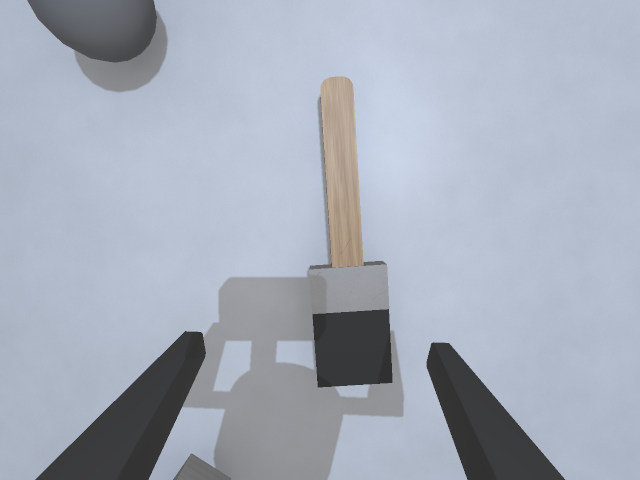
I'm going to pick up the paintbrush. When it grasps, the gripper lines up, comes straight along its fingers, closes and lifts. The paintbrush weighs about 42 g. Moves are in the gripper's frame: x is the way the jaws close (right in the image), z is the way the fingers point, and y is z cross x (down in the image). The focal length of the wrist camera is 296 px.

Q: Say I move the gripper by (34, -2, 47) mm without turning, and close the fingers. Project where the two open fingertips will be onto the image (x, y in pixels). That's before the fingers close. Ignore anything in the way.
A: (295, 282) and (463, 289)

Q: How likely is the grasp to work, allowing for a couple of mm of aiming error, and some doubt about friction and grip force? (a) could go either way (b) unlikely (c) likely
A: a
